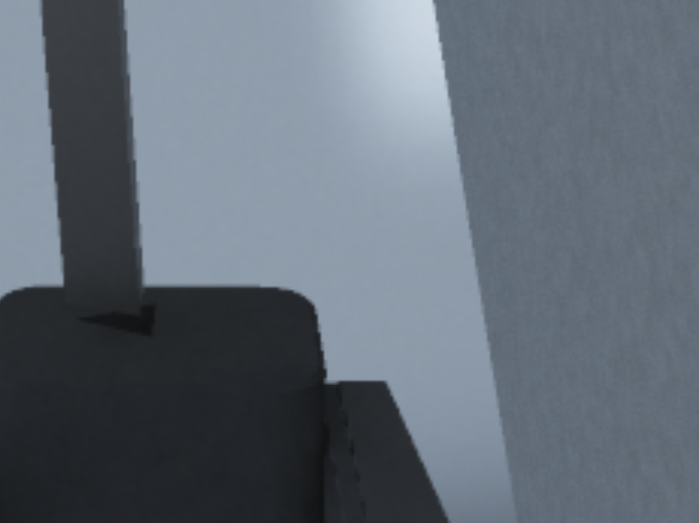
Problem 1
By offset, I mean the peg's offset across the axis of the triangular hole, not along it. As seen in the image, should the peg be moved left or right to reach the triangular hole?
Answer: Right

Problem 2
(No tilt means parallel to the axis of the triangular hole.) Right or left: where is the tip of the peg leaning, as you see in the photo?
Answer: right

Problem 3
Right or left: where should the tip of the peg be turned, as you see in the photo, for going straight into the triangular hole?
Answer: left

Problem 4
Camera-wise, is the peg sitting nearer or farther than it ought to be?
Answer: nearer

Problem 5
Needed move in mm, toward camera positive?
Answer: -2.0 mm
